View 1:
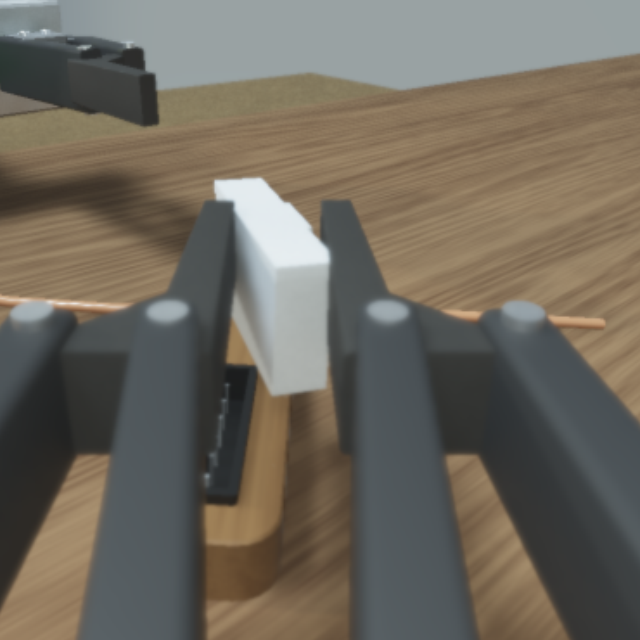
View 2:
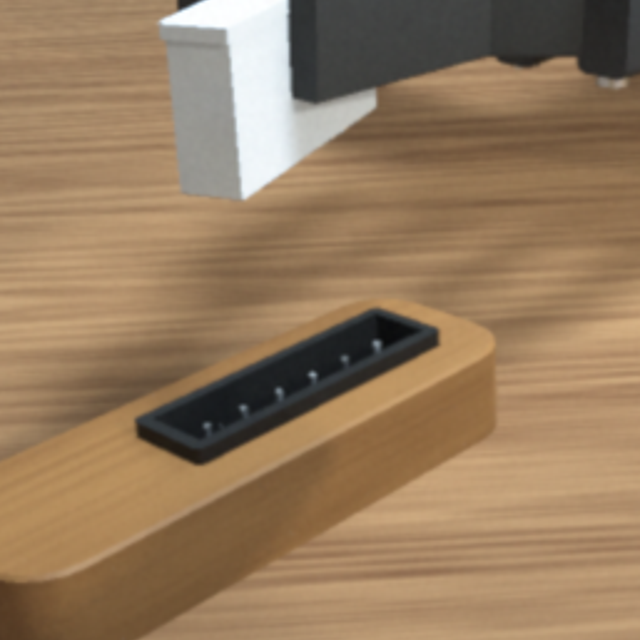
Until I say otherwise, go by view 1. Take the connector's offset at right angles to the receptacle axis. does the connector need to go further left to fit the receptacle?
yes
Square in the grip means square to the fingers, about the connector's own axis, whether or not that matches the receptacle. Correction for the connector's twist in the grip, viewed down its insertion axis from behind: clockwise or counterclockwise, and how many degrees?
Clockwise 16°
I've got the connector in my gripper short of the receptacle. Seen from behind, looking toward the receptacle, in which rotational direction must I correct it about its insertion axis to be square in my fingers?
Clockwise
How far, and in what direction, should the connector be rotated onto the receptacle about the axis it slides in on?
20 degrees clockwise
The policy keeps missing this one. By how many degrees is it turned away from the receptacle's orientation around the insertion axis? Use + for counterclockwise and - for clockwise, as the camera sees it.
20°
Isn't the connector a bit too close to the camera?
Yes
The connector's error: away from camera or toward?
Toward the camera.
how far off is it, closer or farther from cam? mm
closer, 10.6 mm
